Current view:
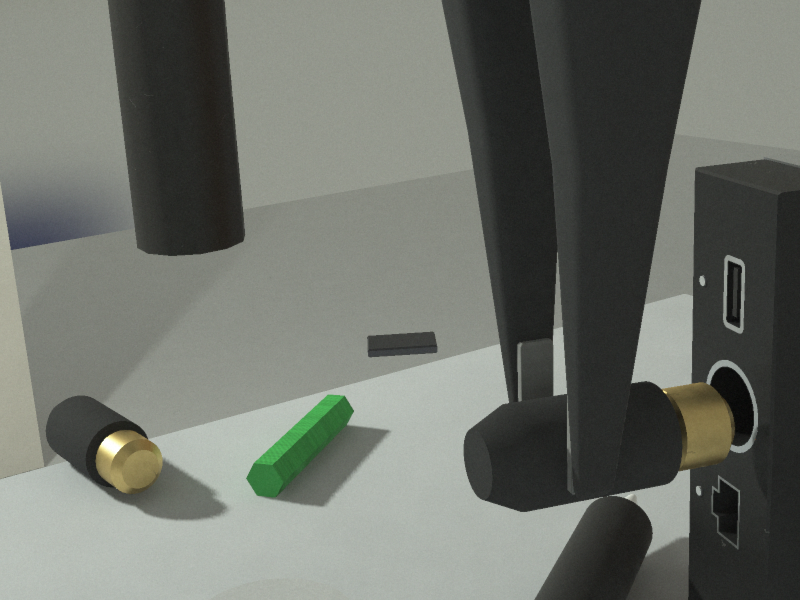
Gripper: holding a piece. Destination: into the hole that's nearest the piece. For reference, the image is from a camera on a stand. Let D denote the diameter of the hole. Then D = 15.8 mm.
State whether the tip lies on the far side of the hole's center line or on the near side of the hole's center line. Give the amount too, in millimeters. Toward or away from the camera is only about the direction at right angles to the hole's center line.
Near side, 5 mm

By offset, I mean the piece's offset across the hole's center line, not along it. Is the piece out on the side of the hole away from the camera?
No

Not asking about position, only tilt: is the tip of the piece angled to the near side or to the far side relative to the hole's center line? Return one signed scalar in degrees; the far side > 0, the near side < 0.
+3

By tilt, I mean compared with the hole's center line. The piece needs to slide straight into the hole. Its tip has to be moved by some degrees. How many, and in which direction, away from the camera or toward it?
3 degrees, toward the camera.

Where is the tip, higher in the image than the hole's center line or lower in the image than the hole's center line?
Lower

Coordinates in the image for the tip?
[717, 421]

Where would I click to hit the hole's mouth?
[731, 406]

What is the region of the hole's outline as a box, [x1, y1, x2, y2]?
[709, 366, 754, 446]

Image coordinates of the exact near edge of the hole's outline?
[752, 402]

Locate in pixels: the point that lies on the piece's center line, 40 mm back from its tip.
[525, 455]

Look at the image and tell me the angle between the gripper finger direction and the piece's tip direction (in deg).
88 deg

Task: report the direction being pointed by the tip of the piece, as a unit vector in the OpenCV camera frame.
[0.94, -0.12, 0.32]

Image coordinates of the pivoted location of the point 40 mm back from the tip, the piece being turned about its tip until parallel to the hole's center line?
[521, 457]

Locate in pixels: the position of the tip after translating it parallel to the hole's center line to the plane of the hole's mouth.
[748, 415]
